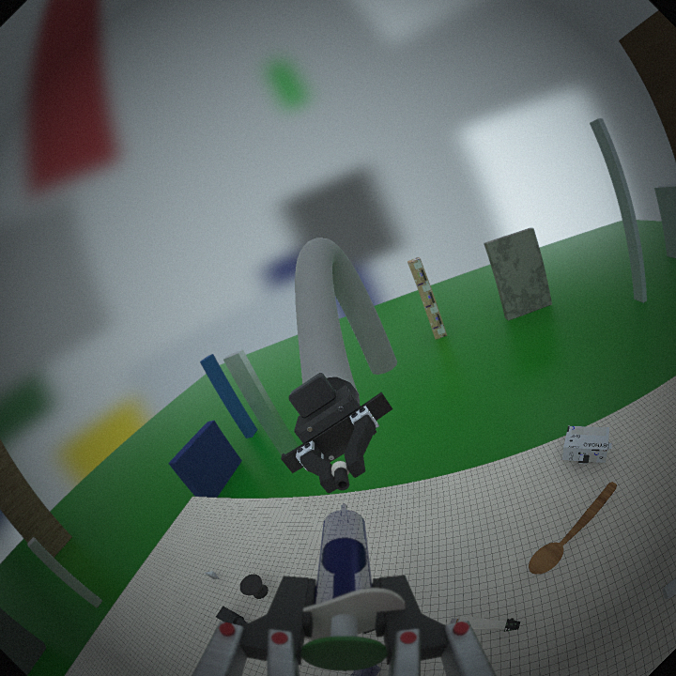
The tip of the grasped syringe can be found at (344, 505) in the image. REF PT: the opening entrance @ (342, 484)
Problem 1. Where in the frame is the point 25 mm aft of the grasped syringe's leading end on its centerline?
(344, 534)
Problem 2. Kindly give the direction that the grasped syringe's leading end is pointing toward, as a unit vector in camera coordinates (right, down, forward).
[0.02, 0.00, 1.00]
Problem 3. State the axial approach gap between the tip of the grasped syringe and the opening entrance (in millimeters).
22.1
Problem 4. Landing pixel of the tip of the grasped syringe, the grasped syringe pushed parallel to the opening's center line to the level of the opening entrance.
(341, 486)
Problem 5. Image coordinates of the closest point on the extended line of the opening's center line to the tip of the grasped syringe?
(345, 504)
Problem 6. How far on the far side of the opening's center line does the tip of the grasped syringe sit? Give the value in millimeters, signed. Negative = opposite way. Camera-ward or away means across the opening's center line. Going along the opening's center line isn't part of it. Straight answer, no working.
0.8
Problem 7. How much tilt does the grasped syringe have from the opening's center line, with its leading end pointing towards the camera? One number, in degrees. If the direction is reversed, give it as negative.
-1
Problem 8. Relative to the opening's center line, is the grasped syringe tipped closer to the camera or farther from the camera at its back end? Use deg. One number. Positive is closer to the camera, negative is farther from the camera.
1
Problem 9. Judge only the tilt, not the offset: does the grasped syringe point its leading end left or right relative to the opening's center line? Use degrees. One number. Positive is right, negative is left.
4
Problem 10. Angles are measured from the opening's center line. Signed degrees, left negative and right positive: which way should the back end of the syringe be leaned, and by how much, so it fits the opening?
+4°
